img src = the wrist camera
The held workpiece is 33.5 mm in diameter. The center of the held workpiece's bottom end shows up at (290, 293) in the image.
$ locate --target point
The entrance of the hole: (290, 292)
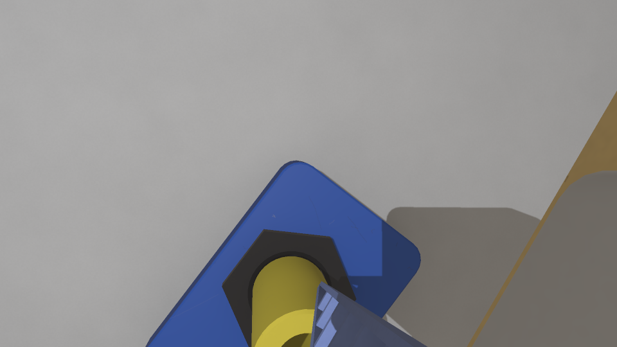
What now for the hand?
It's lined up and straight, so guide it straight in.
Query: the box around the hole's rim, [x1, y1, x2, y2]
[252, 255, 327, 329]
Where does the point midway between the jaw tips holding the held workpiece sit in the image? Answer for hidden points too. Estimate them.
(298, 331)
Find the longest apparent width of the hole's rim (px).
76
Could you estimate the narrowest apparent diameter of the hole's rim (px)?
73
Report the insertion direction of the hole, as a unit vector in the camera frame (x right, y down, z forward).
[-0.11, -0.06, 0.99]
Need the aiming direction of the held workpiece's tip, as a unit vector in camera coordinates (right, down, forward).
[-0.11, -0.06, 0.99]
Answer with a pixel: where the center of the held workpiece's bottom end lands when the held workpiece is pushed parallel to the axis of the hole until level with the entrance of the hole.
(290, 293)
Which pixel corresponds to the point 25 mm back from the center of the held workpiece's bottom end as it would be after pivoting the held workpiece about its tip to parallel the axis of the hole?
(295, 314)
